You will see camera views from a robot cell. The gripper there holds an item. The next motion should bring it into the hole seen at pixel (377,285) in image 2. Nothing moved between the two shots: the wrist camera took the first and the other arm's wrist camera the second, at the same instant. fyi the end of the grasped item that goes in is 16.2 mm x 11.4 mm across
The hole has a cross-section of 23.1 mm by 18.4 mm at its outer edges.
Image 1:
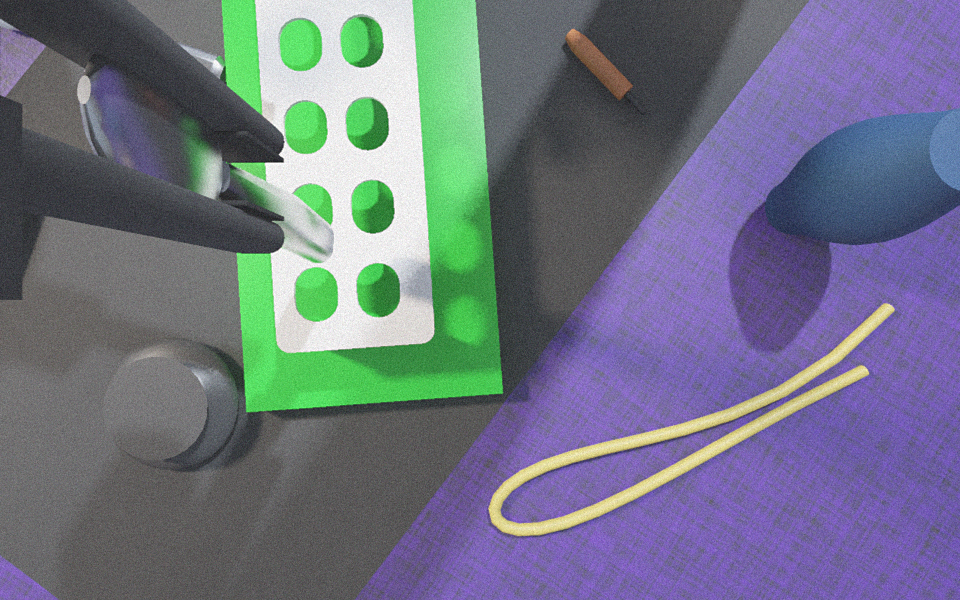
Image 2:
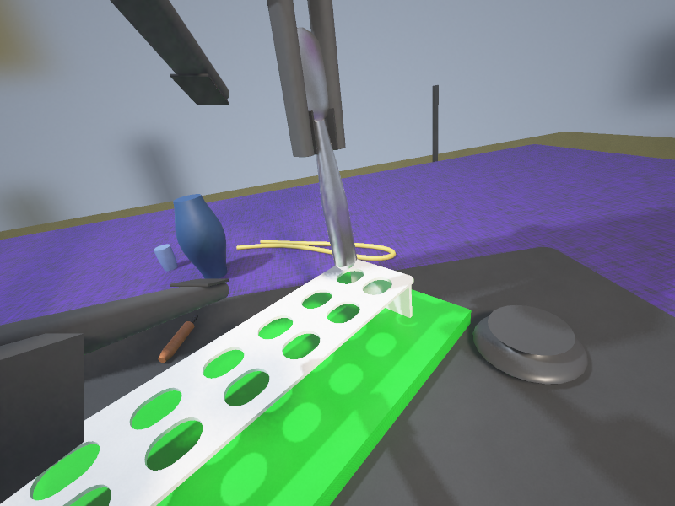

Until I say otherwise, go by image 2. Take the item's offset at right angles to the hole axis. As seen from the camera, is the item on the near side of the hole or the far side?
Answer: near

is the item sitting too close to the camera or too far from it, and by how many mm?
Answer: too close to the camera, 7 mm

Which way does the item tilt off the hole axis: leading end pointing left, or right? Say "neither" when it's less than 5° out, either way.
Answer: neither

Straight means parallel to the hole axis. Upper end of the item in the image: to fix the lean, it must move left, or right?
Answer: right

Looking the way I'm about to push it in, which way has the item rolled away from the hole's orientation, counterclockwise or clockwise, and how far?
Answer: Clockwise, 6°.

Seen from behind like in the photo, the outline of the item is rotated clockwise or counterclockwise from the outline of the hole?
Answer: clockwise
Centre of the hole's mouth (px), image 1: (316, 294)
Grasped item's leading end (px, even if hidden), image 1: (320, 243)
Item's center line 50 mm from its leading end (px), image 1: (277, 215)
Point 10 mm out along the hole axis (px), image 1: (309, 293)
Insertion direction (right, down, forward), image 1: [-0.02, 0.02, 1.00]
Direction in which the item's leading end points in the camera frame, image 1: [-0.06, 0.05, 1.00]
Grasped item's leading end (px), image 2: (347, 266)
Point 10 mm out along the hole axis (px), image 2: (376, 273)
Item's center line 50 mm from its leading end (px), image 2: (332, 193)
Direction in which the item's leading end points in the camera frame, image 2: [0.18, 0.88, 0.43]
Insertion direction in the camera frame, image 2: [0.14, 0.89, 0.44]
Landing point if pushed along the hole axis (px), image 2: (351, 294)
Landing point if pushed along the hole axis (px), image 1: (335, 250)
